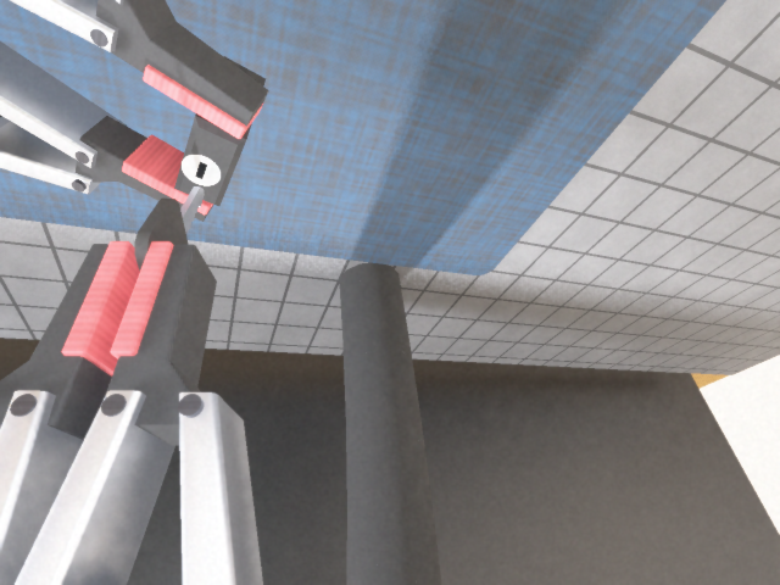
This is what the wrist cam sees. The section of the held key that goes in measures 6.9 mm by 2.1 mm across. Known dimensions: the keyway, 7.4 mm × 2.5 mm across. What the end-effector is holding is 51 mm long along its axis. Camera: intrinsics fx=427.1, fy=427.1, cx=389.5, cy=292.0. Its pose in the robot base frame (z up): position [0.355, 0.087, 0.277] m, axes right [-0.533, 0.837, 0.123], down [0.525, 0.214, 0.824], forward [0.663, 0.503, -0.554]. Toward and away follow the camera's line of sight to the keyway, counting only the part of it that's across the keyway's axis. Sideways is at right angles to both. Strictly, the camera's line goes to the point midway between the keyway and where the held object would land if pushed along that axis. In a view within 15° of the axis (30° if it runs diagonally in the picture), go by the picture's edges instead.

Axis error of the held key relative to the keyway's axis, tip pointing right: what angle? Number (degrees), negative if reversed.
+4
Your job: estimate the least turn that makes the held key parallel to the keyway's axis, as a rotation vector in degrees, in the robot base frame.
[-4, 10, 1]
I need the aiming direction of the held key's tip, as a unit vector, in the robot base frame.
[0.19, 0.18, -0.97]
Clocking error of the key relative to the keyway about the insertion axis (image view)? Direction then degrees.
CCW 24 deg
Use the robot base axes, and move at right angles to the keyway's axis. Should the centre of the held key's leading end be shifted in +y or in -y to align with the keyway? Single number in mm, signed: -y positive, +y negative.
+2
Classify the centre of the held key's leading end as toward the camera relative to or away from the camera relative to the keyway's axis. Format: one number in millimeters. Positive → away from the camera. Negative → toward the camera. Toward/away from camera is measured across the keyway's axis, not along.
+5
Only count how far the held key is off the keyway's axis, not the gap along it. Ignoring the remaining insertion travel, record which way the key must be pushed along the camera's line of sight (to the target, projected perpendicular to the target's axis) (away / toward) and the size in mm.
Toward, 5 mm
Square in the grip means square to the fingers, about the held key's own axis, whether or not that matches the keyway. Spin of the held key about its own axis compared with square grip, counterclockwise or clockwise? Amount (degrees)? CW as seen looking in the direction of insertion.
Clockwise, 7°
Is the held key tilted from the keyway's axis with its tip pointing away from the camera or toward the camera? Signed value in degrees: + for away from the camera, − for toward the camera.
+10
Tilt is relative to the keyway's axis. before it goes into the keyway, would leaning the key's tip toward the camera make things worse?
no
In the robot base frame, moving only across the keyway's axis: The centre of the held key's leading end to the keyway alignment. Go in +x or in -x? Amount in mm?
-x, 5 mm
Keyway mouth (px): (201,170)
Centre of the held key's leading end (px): (200,191)
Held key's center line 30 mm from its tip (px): (174,239)
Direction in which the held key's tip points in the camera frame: [-0.07, -0.66, 0.75]
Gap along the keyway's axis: 4 mm
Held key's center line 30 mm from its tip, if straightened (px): (177,253)
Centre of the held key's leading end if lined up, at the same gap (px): (198,178)
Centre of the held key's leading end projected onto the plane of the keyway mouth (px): (203,184)
